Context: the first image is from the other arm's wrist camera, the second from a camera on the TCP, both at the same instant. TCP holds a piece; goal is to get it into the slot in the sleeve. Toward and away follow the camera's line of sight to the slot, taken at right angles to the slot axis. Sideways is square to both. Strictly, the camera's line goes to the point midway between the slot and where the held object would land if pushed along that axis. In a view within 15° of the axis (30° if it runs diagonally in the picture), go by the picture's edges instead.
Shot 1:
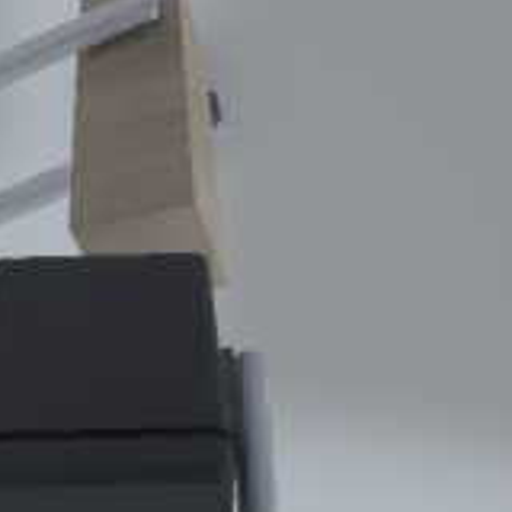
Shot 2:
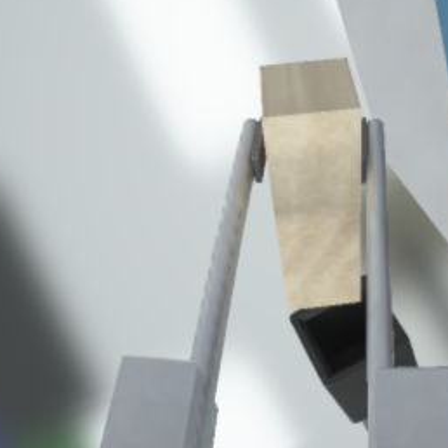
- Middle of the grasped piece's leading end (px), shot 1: [150, 260]
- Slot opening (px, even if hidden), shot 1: [101, 342]
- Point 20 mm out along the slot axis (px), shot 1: [103, 275]
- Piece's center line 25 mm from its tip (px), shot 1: [147, 171]
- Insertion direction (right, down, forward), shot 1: [0.06, 0.61, -0.79]
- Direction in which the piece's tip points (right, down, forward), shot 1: [0.05, 0.78, -0.63]
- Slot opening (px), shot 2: [347, 328]
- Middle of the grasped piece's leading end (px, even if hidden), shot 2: [320, 278]
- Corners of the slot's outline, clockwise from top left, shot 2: [303, 318], [361, 287], [393, 337], [331, 372]
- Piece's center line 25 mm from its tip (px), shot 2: [316, 230]
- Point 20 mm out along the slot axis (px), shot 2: [334, 303]
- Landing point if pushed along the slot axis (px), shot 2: [336, 311]
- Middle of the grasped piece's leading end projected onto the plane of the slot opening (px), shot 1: [154, 341]

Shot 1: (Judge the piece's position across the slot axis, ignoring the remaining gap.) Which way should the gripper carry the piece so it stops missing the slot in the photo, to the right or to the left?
It should carry it to the left.

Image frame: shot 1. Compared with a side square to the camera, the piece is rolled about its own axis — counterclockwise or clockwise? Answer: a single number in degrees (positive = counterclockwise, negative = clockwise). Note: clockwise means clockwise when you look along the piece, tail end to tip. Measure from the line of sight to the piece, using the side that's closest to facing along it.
-16

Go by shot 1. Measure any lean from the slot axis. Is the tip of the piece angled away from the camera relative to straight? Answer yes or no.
yes

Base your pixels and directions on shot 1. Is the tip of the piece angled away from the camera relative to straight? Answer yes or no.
yes

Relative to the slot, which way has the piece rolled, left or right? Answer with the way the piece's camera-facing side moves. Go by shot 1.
Left

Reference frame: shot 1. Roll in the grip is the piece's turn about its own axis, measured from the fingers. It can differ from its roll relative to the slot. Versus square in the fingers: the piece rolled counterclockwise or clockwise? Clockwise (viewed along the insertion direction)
Counterclockwise

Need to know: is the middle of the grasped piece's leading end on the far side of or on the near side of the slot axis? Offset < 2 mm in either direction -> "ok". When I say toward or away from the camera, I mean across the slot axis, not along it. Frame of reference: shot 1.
ok

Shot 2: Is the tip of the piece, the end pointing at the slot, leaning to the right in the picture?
No
